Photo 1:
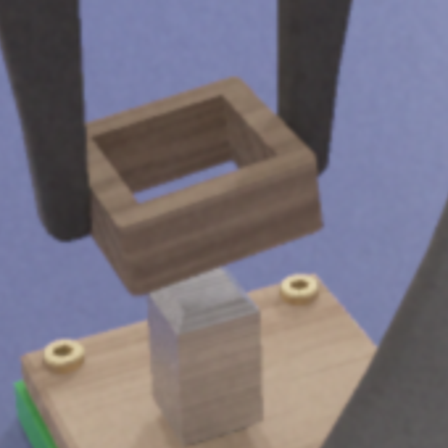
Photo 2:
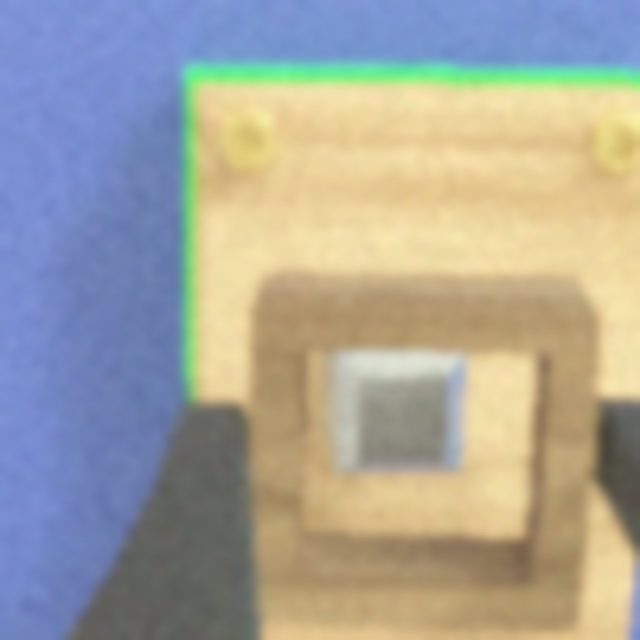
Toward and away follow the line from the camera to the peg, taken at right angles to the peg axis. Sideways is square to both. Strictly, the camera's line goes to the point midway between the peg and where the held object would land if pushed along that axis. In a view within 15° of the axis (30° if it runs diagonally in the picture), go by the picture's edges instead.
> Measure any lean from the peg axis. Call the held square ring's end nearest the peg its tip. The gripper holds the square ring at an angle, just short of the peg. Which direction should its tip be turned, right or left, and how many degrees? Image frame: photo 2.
Left, 5 degrees
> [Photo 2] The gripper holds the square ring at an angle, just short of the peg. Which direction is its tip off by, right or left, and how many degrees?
Right, 5 degrees
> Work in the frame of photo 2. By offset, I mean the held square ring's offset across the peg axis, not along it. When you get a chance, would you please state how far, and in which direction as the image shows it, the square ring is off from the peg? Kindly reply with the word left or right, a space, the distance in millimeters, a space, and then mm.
right 1.1 mm
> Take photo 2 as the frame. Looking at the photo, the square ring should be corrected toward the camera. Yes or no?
No
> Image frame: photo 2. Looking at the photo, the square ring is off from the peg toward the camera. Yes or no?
Yes
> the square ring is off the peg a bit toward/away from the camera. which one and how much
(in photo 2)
toward, 2.4 mm
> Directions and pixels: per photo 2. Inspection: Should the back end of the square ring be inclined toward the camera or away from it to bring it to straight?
The back end should be inclined 2° away from the camera.
